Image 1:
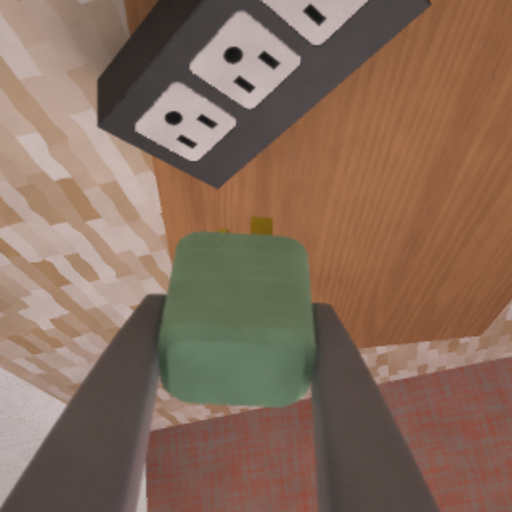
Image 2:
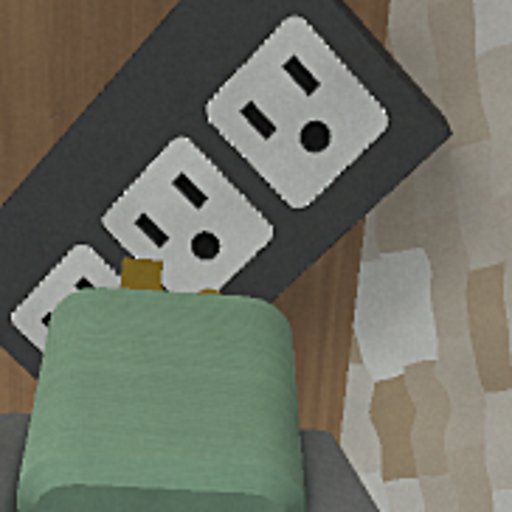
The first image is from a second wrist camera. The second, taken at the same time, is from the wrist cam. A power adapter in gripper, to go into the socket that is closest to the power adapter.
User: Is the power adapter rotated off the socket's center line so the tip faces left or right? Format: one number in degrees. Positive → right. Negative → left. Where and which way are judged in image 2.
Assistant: -7

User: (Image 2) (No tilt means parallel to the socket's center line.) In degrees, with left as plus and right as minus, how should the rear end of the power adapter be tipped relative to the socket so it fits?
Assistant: +7°
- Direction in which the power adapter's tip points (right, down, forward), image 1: [0.00, -0.71, 0.71]

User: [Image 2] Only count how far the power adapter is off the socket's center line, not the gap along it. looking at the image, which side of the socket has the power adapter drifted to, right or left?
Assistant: right

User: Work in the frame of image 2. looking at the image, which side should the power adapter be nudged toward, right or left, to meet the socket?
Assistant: left
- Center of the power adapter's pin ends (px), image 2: (173, 296)
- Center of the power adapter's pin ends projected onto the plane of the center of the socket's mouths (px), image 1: (221, 78)
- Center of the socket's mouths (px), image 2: (187, 227)
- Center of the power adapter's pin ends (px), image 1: (243, 235)
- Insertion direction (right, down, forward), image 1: [-0.13, -0.88, 0.45]

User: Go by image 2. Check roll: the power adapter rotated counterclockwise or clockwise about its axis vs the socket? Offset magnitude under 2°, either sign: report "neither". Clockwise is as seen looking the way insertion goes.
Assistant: Counterclockwise

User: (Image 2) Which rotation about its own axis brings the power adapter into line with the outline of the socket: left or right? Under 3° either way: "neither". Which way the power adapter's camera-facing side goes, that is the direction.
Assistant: Right
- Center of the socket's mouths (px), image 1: (245, 64)
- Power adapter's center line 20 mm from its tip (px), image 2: (169, 373)

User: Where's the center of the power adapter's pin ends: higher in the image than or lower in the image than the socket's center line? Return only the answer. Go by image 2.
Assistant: Higher

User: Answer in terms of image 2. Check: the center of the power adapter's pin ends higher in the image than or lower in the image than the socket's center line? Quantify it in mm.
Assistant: Higher, 4.7 mm
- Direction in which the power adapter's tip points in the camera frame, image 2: [0.00, -0.71, 0.71]

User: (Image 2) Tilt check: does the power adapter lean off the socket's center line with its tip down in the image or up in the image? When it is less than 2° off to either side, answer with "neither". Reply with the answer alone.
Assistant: Up

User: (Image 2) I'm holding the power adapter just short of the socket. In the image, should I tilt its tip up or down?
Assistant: Down
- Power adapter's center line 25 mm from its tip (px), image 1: (240, 290)
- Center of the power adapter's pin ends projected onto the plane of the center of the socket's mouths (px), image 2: (226, 207)
